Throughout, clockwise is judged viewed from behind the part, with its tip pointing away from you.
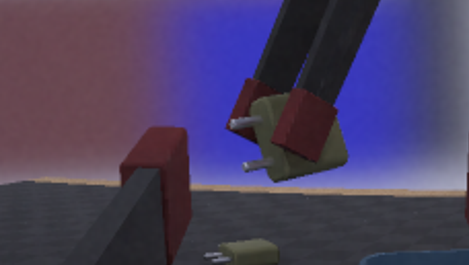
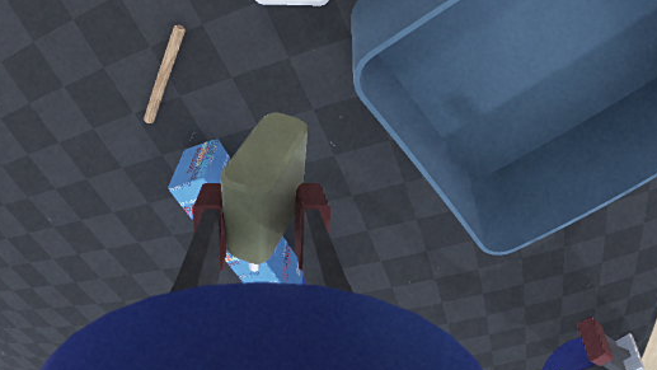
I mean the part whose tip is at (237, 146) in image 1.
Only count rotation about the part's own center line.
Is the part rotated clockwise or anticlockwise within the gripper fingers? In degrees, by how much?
clockwise, 25°
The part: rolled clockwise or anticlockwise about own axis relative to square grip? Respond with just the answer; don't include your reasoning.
clockwise
